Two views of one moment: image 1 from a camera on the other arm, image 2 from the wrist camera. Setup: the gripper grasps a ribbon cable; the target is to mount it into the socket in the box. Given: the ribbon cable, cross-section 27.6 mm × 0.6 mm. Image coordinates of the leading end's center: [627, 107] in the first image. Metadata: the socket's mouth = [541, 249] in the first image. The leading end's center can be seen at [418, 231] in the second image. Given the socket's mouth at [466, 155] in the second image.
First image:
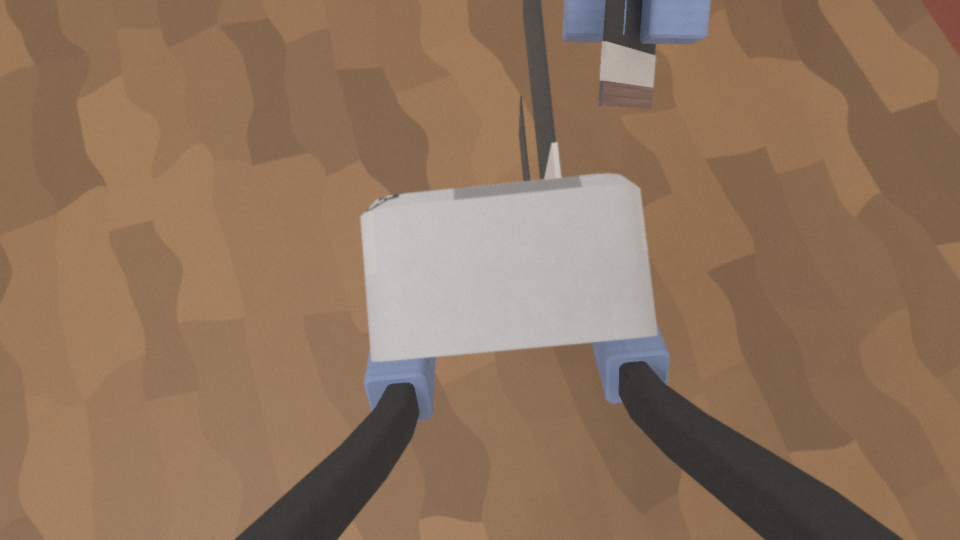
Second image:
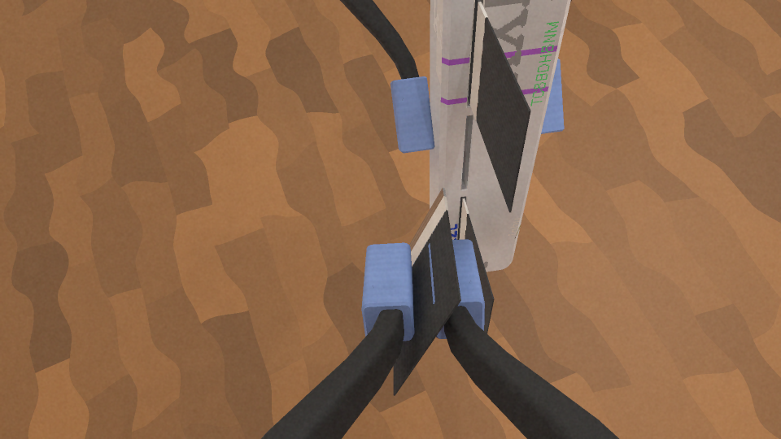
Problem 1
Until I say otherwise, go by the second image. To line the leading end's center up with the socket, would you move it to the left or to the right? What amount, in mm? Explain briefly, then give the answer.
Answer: Leading end at [418, 231], socket at [466, 155]
Gap along the axis ≈ 24.1 mm
Pushed straight in, it lands at [403, 162]
Its miss has a component of 63.5 px to the left
Scale that way ≈ 3.64 px/mm
Offset = 63.5 / 3.64 = 17.4 mm
Answer: right, 17.4 mm
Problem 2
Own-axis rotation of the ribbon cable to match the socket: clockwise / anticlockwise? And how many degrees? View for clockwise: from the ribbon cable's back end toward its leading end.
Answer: anticlockwise, 29°
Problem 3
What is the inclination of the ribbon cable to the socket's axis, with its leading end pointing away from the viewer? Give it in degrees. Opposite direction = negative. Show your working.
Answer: If it were straight, the ribbon cable would be seen about 54° from end-on
It's seen about 34° from end-on
Its back end leans 54 - 34 = 20° toward the viewer, so its leading end points away from the viewer
Answer: 20
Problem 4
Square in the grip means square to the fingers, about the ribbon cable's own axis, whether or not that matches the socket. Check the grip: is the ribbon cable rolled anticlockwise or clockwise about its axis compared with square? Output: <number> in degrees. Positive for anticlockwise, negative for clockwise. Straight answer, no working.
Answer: -29
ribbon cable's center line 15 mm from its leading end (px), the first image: [633, 19]
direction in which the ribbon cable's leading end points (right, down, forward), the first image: [-0.02, 0.97, 0.23]
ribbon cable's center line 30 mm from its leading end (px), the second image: [422, 316]
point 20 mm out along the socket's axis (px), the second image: [484, 211]
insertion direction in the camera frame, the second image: [-0.14, -0.77, 0.62]
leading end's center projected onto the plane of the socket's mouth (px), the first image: [643, 239]
